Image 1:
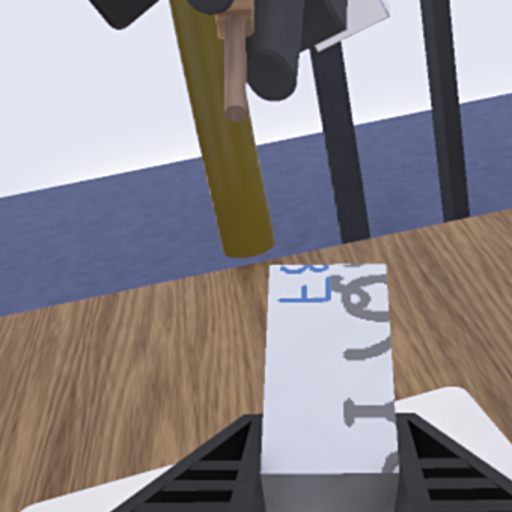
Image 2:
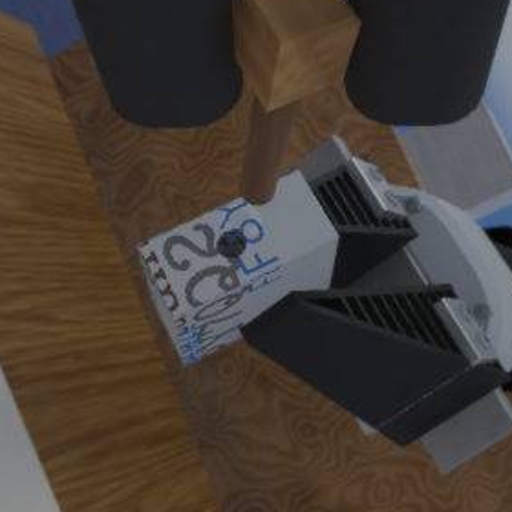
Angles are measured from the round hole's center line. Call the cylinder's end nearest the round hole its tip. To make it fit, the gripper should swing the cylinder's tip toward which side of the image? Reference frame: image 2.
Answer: Right
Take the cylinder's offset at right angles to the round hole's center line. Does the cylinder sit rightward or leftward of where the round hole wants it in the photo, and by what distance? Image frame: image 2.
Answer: Rightward, 4.0 mm
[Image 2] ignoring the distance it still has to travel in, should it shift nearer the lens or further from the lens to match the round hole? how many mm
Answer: further from the lens, 17.0 mm
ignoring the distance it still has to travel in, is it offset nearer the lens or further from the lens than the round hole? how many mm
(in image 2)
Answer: nearer the lens, 17.0 mm
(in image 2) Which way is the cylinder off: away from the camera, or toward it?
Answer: toward
